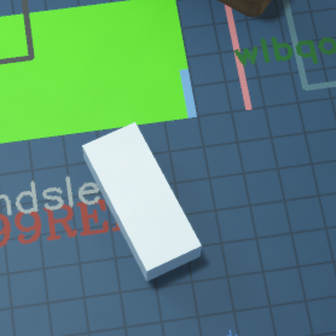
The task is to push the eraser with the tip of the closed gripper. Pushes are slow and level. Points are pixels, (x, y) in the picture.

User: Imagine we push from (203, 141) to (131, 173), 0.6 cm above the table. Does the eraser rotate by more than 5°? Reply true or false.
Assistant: true

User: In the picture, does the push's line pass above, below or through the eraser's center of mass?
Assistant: Above it

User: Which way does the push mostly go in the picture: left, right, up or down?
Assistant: left
